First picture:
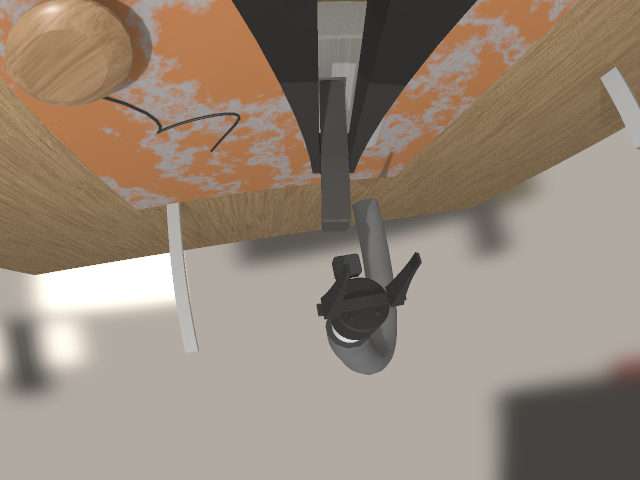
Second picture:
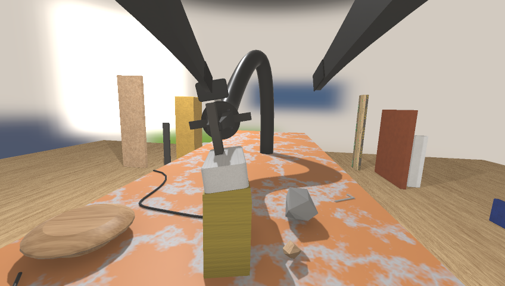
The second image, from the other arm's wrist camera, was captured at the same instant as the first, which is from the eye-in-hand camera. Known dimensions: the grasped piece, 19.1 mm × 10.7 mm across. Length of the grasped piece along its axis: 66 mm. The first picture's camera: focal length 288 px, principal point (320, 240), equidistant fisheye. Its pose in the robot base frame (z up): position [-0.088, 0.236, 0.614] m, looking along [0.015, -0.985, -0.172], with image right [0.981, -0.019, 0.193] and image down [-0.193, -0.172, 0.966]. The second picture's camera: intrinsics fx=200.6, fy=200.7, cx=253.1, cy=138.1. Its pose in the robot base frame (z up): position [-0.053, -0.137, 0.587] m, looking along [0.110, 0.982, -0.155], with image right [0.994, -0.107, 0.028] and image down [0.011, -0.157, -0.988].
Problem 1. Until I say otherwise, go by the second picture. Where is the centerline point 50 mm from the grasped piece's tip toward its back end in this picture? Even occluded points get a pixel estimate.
(212, 115)
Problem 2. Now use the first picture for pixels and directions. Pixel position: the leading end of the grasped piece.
(330, 91)
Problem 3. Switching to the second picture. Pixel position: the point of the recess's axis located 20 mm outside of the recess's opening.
(218, 138)
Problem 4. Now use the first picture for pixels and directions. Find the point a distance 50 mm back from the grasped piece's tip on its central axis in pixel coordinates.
(334, 188)
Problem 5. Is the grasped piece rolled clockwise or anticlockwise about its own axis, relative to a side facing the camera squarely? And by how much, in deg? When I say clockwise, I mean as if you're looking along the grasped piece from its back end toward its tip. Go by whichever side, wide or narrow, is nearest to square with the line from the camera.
clockwise, 3°
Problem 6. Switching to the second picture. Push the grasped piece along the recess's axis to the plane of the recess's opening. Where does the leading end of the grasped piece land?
(219, 153)
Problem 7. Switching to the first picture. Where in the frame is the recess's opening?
(331, 91)
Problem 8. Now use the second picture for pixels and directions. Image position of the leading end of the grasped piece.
(219, 153)
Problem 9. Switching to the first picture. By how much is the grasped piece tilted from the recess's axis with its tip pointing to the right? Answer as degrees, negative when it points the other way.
+3
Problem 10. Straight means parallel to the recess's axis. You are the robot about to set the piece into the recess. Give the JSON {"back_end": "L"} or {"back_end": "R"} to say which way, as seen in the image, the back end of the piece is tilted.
{"back_end": "L"}
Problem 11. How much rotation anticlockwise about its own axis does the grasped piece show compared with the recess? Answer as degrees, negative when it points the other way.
-1
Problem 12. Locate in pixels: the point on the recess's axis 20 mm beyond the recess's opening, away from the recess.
(335, 125)
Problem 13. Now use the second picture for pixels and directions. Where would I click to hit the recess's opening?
(220, 153)
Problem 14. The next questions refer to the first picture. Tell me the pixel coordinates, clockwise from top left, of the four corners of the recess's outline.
(317, 78), (346, 76), (344, 104), (318, 105)
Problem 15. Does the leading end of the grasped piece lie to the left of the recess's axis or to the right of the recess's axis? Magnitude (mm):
0 mm
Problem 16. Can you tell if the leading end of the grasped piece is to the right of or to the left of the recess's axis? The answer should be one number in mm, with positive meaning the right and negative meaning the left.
0
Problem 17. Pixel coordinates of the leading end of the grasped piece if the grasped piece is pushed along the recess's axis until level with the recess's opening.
(330, 91)
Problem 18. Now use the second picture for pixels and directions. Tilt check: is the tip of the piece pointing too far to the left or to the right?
right
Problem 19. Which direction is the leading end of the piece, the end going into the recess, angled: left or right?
right
